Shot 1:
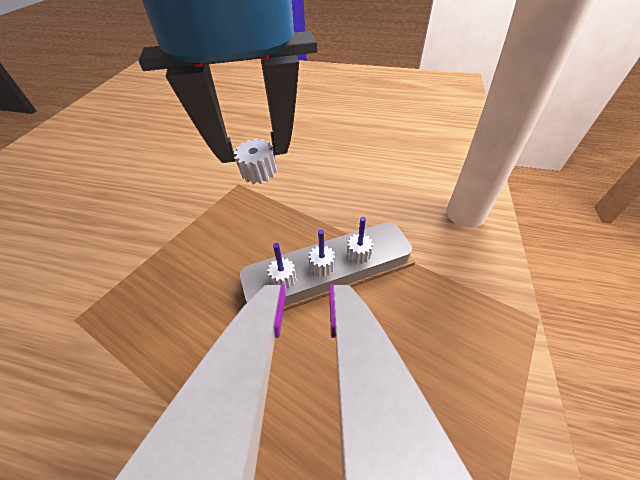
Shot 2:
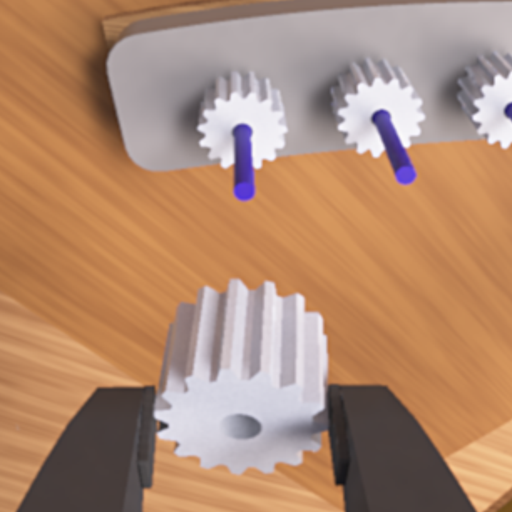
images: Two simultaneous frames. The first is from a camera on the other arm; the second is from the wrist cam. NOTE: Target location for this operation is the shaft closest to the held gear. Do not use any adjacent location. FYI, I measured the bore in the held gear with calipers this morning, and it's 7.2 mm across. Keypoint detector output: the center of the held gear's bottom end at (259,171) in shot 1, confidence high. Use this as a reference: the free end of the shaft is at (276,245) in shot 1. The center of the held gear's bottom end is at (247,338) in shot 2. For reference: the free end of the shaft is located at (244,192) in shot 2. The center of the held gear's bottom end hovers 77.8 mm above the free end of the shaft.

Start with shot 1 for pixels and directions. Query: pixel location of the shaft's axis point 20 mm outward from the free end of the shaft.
(273,231)
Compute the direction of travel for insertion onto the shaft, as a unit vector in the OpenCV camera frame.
[0.02, 0.65, 0.76]
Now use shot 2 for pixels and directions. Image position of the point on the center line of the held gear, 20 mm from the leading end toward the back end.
(240,424)
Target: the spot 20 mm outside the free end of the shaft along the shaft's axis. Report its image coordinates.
(245,230)
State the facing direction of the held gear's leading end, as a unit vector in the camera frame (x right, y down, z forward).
[0.04, -0.75, 0.66]
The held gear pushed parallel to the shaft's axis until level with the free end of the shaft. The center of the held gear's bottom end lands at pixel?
(241,148)
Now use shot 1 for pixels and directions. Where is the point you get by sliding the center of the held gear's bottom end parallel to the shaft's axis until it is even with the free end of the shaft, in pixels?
(273,234)
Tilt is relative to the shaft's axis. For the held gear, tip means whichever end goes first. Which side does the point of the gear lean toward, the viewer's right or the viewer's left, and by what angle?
The viewer's right, 4°
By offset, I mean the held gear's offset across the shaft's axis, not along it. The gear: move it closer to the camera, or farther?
Closer
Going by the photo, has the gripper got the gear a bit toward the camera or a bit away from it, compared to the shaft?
A bit away from the camera, 13.8 mm.
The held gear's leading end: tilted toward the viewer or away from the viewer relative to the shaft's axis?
away
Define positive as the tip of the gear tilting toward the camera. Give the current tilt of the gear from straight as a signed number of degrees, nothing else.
-4
